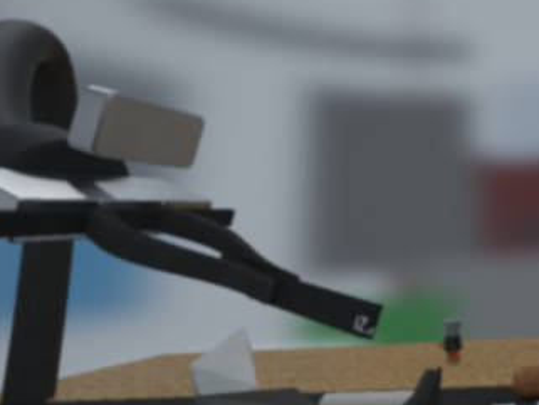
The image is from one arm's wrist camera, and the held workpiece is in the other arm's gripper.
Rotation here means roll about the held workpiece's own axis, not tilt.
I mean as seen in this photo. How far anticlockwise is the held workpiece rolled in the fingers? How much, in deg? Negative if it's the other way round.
-17

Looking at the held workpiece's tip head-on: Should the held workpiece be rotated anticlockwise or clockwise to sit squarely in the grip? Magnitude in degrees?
17 degrees anticlockwise
